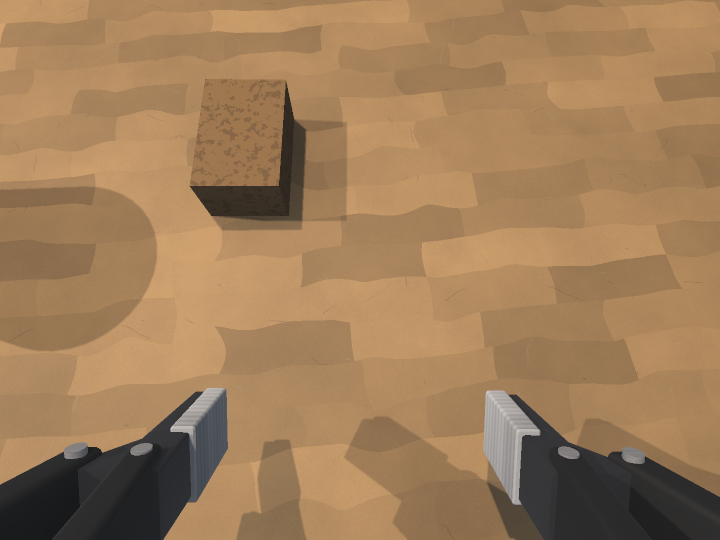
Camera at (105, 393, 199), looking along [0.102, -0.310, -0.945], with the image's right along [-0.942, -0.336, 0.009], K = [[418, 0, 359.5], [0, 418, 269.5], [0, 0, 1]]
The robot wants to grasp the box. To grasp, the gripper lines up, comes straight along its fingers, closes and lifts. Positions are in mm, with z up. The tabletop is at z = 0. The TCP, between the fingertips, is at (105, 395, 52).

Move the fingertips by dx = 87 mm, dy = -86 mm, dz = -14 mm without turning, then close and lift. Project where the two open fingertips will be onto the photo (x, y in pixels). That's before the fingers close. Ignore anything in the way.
(144, 157) and (334, 159)

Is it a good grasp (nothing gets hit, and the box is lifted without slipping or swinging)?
No.
